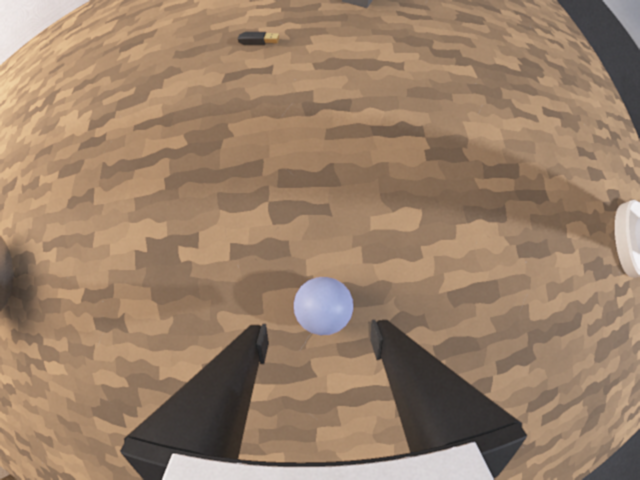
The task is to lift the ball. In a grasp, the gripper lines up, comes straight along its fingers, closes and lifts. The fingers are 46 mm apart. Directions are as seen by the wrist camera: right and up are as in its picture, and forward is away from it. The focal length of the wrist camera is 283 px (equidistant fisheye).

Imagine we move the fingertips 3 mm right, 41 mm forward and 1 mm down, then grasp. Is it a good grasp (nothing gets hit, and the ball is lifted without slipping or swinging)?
Yes

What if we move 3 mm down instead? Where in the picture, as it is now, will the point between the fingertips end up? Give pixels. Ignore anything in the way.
(319, 338)

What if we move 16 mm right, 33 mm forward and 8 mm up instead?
(348, 298)

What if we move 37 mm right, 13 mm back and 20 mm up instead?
(411, 293)

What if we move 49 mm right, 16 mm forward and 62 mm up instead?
(416, 199)
